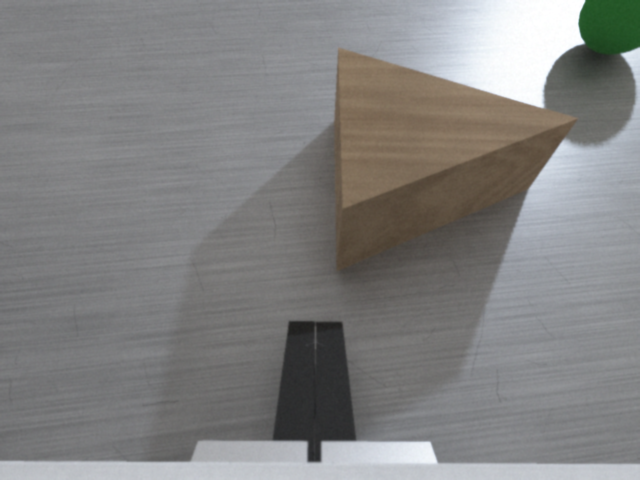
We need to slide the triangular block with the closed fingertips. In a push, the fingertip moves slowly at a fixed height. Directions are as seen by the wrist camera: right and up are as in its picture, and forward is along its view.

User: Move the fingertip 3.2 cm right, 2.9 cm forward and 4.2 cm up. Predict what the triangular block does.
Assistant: It slides, and turns clockwise by about 15° (seen from above).

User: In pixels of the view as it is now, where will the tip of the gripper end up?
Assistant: (408, 200)

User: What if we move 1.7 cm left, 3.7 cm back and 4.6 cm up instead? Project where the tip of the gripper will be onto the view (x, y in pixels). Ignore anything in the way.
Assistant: (217, 141)
